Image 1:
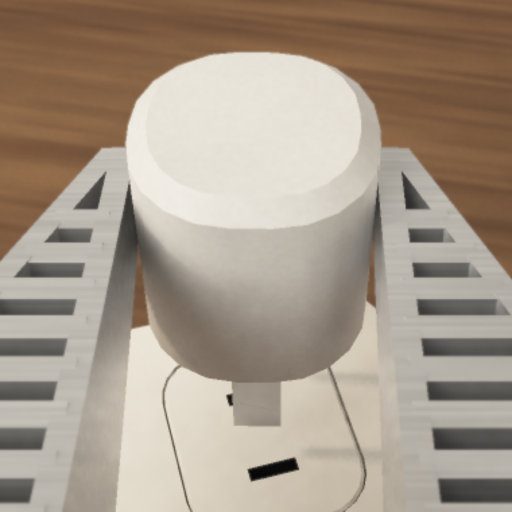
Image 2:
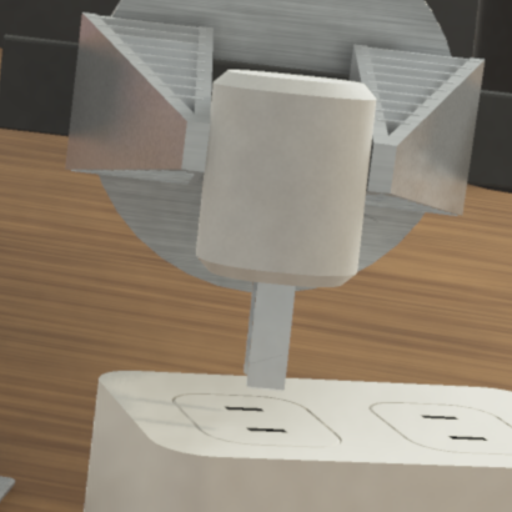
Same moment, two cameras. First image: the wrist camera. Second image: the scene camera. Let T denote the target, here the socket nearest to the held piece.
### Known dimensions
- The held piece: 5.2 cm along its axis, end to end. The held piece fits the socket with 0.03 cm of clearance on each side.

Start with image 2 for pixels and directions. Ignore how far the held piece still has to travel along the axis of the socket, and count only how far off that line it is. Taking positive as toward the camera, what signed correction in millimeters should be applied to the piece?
-3.1 mm

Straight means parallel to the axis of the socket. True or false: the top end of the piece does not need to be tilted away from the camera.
True

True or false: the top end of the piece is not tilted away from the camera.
False
